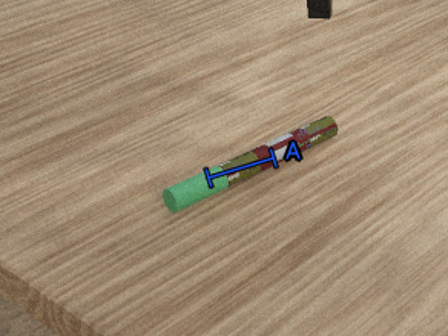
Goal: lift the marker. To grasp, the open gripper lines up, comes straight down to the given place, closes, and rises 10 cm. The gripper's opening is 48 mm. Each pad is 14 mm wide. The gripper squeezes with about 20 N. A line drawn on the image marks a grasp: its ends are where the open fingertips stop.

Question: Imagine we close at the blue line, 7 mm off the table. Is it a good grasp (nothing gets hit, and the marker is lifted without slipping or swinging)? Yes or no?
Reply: No
